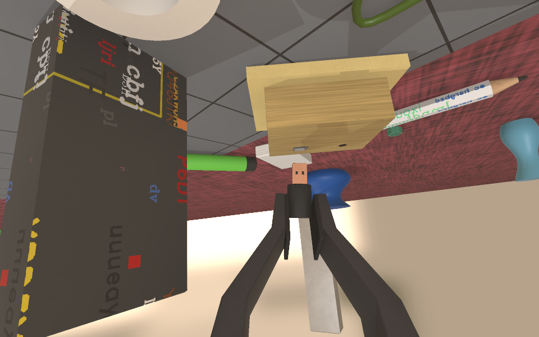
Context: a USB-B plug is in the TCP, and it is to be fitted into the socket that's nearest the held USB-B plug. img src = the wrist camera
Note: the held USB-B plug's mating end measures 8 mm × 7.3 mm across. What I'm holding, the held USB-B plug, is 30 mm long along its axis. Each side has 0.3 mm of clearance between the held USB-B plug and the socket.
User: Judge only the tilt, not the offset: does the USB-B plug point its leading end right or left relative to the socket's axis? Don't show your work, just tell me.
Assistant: Right
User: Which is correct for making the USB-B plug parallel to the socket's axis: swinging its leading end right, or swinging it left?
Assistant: Left
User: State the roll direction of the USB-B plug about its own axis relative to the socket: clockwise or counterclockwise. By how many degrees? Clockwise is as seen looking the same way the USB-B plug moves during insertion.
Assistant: Can't tell exactly from this view: probably between 20° clockwise and 13° counterclockwise. I'd look again from closer, or from another side.
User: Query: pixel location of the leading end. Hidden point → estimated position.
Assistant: (298, 164)
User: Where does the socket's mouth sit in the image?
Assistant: (300, 148)
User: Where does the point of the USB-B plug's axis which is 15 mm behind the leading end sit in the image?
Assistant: (299, 190)
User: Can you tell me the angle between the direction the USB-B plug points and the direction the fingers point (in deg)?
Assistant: 32
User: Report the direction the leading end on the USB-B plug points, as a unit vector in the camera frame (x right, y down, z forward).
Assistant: [0.02, -0.97, 0.24]
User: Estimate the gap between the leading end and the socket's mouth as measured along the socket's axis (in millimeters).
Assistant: 9
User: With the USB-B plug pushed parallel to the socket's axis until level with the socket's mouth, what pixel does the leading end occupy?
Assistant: (297, 149)
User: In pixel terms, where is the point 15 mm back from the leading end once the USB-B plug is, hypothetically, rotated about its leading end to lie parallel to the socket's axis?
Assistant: (301, 190)
